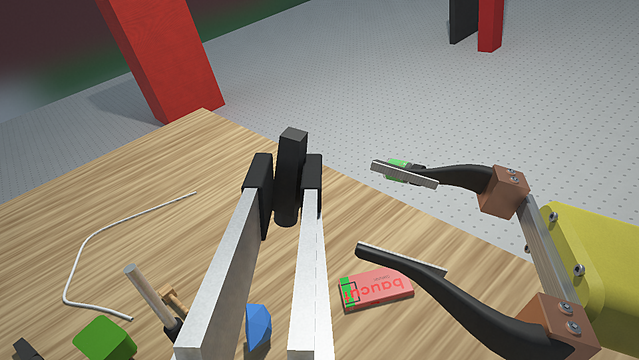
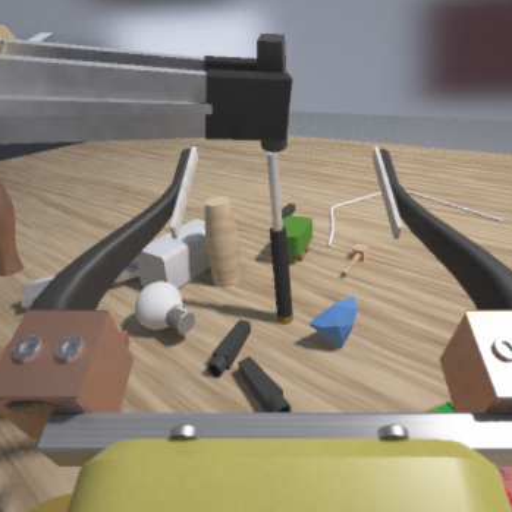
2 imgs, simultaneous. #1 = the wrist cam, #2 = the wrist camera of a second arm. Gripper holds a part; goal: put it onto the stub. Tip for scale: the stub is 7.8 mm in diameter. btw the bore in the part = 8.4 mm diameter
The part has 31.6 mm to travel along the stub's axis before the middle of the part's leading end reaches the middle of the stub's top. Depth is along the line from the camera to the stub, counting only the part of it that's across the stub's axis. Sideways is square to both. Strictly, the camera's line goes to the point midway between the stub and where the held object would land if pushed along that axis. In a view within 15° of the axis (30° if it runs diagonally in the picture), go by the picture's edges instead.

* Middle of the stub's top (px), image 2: [271, 153]
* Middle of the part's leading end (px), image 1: [285, 219]
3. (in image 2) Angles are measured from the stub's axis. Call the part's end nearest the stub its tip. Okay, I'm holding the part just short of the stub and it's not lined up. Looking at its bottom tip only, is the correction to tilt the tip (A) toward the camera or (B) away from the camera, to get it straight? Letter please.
A
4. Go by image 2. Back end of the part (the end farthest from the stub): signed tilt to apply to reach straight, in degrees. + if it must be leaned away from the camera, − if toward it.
19°
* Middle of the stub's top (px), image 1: [129, 268]
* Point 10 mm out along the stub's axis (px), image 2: [270, 140]
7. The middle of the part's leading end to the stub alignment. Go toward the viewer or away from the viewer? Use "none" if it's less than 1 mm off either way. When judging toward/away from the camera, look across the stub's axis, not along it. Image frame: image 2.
Away
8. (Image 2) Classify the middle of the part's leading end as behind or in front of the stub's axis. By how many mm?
In front, 110.8 mm
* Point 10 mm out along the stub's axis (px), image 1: [121, 257]
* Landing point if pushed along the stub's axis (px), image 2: [279, 210]
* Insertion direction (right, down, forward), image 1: [0.21, 0.80, 0.56]
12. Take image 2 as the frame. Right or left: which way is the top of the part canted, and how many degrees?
Right, 2 degrees
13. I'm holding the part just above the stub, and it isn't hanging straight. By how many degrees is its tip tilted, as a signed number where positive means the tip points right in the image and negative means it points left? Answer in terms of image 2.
-2°
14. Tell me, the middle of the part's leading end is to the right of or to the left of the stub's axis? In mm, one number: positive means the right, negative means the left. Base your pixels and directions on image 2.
1.8
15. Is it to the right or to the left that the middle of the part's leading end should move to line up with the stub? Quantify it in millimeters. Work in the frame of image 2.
Left, 1.8 mm
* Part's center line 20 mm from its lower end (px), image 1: [288, 188]
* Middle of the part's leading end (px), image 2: [274, 145]
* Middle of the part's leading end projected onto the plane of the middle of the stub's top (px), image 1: [300, 262]
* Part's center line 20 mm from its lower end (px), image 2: [272, 105]
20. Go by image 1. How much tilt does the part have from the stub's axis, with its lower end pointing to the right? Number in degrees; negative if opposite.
-16
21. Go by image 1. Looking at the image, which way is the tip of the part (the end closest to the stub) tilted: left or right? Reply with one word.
left
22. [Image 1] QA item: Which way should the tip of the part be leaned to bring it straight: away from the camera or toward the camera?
The tip should be leaned 11° toward the camera.
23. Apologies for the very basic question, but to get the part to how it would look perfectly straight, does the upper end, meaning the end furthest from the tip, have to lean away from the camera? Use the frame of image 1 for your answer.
Yes
